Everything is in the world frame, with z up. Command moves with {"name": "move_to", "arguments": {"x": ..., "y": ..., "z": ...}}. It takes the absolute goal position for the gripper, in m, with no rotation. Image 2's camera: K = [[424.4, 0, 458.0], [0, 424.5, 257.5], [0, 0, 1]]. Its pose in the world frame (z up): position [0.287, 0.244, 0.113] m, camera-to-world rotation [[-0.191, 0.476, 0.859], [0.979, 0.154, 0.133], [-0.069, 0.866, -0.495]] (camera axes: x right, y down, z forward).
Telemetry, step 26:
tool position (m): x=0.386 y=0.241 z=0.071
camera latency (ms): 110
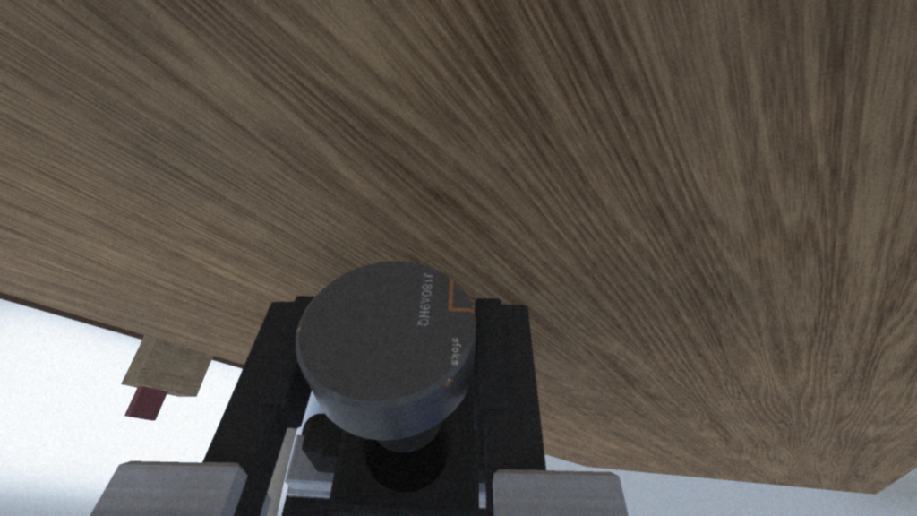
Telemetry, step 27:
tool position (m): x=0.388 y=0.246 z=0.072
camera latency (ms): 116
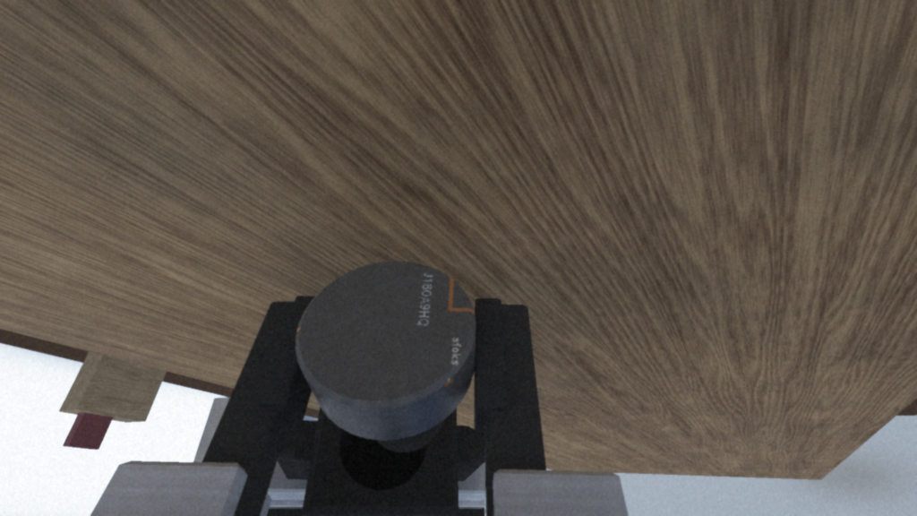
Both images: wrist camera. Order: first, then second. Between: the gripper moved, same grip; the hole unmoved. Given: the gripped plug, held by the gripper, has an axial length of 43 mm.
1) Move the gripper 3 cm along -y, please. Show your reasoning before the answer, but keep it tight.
Now at x=0.388 y=0.246 z=0.072
Move by x=0.000 y=-0.030 z=0.000
x: 0.388 + 0.000 = 0.388
y: 0.246 - 0.030 = 0.216
z: 0.072 + 0.000 = 0.072
So: {"name": "move_to", "arguments": {"x": 0.388, "y": 0.216, "z": 0.072}}
